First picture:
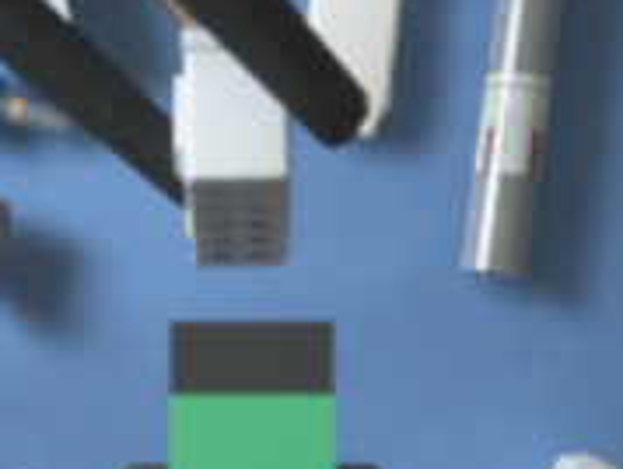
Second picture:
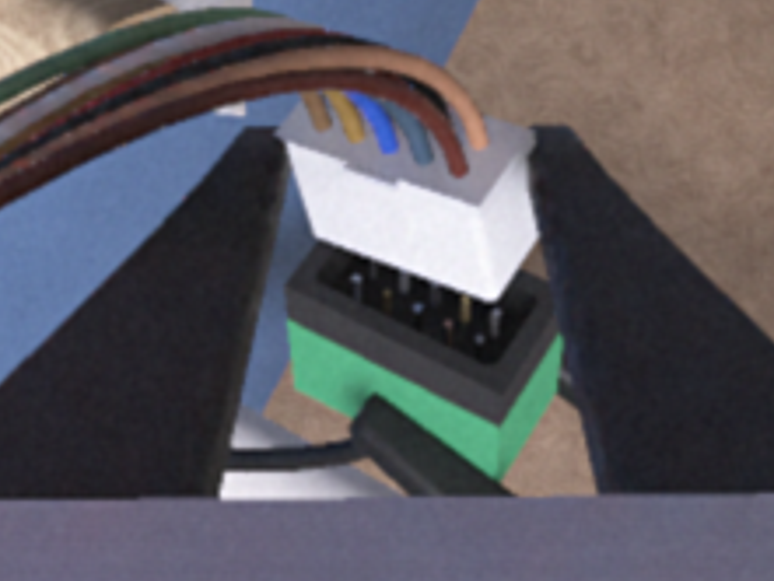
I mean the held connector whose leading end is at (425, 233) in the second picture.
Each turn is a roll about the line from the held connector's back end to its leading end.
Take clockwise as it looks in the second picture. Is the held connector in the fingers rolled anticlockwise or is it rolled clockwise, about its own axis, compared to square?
Clockwise
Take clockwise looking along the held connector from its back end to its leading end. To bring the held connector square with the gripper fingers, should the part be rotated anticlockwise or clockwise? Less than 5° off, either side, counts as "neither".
Anticlockwise
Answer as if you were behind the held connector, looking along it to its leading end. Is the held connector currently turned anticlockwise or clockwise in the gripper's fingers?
Clockwise
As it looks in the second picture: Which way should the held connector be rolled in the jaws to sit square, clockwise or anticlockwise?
Anticlockwise
